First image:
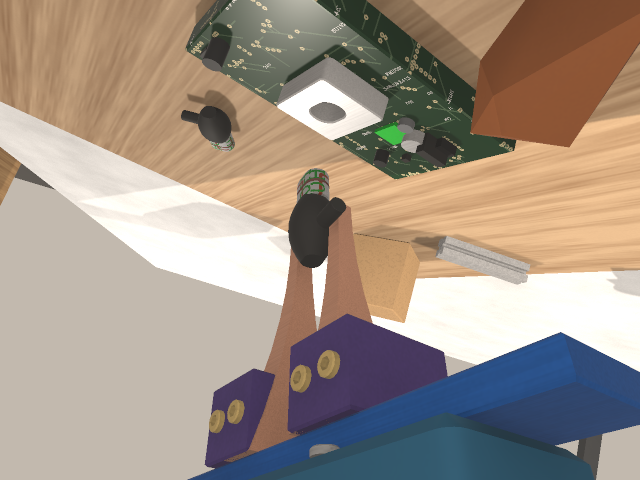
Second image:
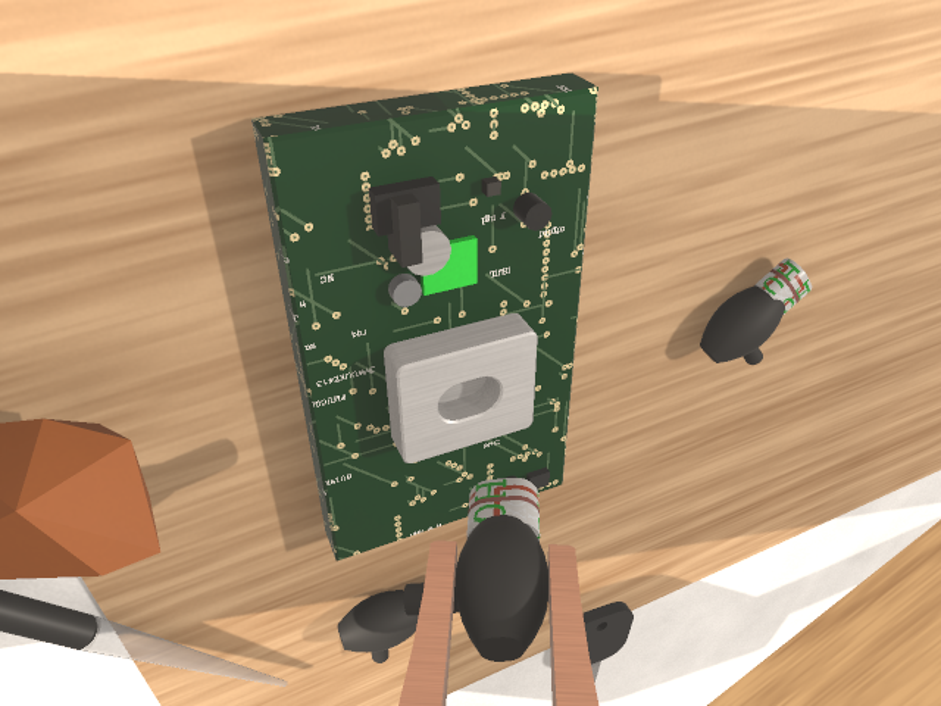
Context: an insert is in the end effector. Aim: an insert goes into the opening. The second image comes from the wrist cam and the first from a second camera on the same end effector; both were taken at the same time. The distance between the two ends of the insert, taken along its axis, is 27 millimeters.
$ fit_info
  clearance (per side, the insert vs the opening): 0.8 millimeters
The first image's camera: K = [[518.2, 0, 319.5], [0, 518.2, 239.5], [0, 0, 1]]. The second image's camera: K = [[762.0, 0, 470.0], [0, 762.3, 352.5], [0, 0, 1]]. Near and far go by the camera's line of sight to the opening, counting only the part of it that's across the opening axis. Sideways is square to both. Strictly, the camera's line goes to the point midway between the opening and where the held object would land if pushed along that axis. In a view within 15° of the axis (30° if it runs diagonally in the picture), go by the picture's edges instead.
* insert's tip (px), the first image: (313, 180)
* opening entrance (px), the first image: (327, 113)
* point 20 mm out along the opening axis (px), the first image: (307, 172)
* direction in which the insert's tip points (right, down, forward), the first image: [0.00, -0.80, 0.60]
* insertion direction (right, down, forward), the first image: [0.29, -0.92, 0.26]
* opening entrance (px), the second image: (470, 400)
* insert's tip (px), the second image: (504, 493)
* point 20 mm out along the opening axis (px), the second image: (520, 472)
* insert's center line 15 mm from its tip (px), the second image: (502, 571)
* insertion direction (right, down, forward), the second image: [-0.40, -0.54, 0.74]
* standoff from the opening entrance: 23 mm
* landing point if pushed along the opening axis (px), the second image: (447, 406)
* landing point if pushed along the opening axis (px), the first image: (336, 109)

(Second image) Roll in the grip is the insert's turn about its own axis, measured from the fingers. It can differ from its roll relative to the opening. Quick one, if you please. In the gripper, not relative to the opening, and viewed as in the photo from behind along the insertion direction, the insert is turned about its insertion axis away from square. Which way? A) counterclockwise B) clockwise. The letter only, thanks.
A

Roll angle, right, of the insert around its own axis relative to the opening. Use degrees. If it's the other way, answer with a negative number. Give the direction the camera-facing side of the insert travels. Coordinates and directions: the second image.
-9

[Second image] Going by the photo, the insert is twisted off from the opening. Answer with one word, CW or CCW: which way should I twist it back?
CW

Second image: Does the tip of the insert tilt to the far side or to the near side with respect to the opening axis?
far side

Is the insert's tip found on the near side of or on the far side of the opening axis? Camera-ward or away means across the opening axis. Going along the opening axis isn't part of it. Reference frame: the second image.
near side

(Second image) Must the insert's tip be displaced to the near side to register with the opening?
no

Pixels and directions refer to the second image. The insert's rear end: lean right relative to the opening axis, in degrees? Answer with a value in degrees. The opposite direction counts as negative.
-24

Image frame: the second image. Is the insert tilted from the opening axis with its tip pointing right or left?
right

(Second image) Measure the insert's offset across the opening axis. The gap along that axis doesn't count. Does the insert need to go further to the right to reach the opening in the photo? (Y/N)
Y

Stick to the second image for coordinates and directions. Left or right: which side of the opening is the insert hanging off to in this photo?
left
